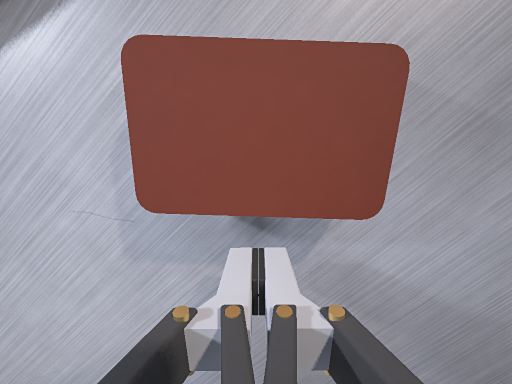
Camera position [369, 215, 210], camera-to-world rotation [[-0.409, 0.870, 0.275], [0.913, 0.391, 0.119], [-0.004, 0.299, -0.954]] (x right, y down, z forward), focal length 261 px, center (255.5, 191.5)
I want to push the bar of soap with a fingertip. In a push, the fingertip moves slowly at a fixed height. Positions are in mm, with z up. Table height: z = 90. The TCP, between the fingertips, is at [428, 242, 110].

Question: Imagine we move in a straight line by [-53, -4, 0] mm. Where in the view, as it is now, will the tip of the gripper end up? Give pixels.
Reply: [305, 152]

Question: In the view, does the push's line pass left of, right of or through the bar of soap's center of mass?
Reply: Right of it

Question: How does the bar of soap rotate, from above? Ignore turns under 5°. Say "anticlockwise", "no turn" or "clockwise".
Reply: anticlockwise

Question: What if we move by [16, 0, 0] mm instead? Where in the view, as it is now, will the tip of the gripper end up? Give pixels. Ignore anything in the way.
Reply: [243, 292]

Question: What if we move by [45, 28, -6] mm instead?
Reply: [270, 345]
